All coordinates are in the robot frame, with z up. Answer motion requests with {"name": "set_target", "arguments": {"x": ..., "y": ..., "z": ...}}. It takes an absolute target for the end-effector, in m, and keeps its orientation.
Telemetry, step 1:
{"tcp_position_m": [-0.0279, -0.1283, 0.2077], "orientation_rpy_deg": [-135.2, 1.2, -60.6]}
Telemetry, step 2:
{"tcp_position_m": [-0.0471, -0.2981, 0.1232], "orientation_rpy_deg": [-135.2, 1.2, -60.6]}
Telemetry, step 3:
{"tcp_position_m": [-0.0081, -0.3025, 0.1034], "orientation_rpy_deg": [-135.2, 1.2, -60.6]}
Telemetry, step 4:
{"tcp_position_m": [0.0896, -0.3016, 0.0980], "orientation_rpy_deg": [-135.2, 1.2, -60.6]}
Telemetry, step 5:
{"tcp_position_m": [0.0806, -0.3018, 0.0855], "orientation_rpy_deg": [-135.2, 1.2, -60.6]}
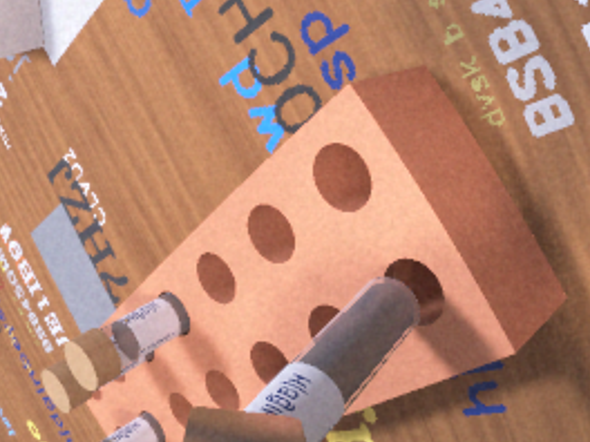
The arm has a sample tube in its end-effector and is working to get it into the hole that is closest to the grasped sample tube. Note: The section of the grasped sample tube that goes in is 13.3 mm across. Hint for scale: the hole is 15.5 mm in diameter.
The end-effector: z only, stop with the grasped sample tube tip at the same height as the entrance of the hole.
{"name": "set_target", "arguments": {"x": 0.0806, "y": -0.3018, "z": 0.0794}}
